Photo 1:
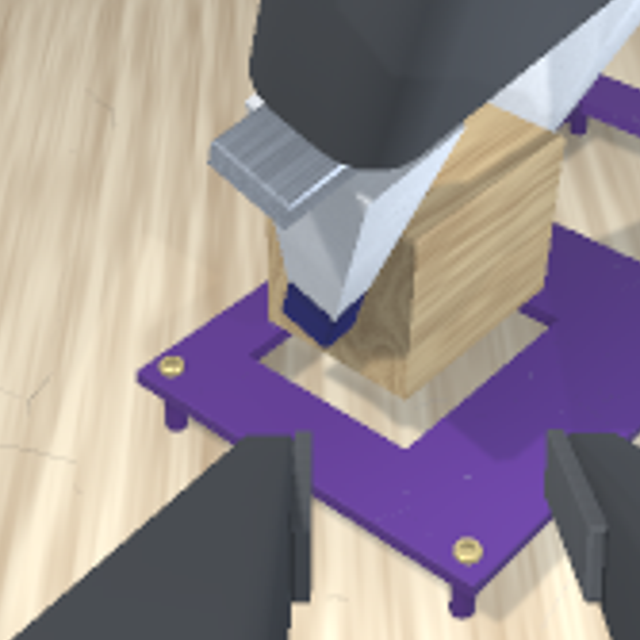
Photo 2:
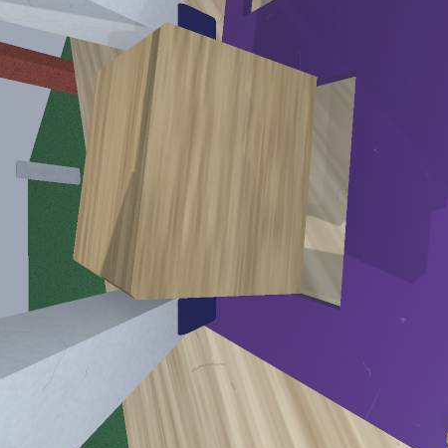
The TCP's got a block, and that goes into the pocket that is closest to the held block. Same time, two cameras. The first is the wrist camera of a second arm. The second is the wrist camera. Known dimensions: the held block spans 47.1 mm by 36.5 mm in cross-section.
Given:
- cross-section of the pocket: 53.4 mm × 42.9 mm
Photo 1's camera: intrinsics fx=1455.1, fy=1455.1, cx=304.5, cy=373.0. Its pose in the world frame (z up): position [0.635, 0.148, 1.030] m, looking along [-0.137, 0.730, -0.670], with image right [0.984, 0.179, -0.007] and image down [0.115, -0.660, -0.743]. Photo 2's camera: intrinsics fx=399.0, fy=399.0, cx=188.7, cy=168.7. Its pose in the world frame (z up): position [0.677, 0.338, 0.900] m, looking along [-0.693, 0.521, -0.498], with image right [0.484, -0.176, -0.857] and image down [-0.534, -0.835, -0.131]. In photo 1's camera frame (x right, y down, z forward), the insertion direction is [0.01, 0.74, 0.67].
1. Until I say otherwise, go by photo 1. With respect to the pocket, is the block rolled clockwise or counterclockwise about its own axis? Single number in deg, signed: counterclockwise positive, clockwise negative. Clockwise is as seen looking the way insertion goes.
0
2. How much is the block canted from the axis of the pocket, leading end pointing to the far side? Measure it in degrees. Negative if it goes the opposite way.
0
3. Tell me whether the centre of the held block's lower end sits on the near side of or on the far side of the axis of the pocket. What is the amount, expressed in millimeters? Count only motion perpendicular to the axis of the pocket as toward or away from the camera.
0.2 mm to the near side
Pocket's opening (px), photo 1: (405, 336)
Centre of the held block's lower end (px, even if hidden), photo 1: (407, 306)
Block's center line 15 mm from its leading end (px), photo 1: (411, 250)
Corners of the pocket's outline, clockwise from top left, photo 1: (248, 355), (405, 241), (558, 318), (405, 449)
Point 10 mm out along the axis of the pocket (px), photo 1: (407, 300)
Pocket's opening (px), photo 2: (280, 185)
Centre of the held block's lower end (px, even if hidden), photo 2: (255, 182)
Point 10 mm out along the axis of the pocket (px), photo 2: (251, 181)
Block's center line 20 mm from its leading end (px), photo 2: (189, 172)
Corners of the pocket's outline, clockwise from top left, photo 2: (240, 101), (356, 69), (339, 310), (224, 270)
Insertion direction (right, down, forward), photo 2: [0.86, 0.13, 0.50]
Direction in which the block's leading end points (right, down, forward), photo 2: [0.85, 0.13, 0.51]
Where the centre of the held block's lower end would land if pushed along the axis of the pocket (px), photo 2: (280, 186)
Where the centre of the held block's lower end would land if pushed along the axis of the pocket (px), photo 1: (405, 337)
